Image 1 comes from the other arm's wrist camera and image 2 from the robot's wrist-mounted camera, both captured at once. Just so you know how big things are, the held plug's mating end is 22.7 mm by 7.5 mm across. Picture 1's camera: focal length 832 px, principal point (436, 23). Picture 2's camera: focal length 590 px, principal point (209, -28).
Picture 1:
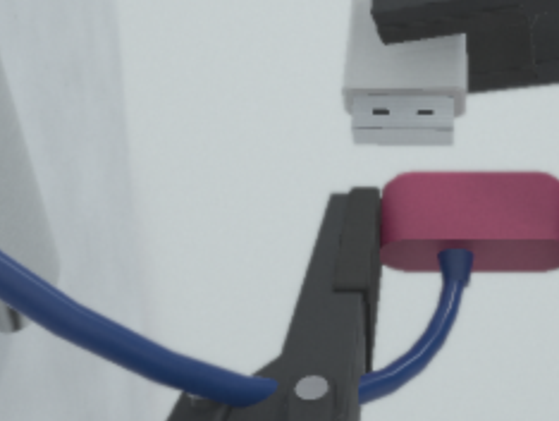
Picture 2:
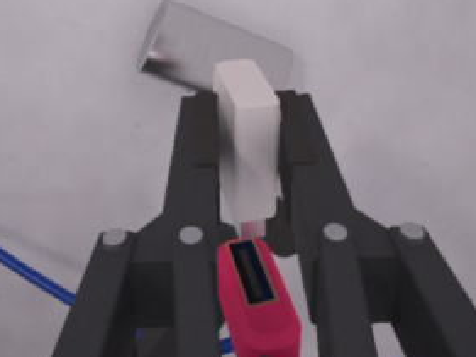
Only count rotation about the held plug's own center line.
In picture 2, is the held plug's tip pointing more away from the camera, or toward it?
Away

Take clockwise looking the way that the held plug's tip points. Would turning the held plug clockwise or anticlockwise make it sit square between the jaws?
Clockwise

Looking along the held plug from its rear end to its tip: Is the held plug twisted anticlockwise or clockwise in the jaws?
Anticlockwise
